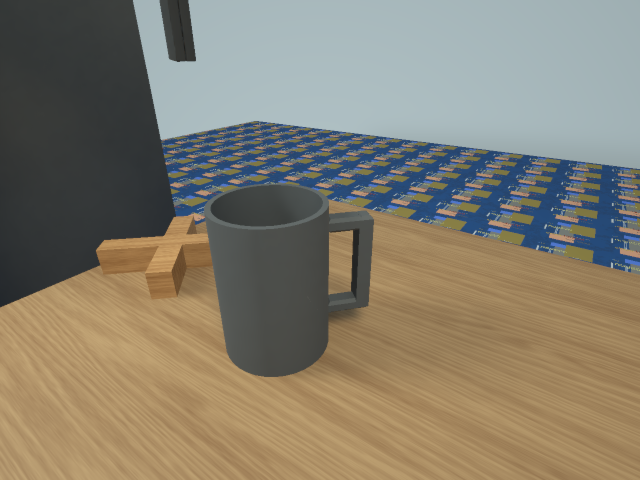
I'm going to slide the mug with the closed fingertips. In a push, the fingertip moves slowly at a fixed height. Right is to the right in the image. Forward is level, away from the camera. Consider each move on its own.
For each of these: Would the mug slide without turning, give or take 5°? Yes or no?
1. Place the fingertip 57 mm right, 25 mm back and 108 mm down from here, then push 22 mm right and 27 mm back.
No
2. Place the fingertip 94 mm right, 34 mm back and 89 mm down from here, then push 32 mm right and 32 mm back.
No
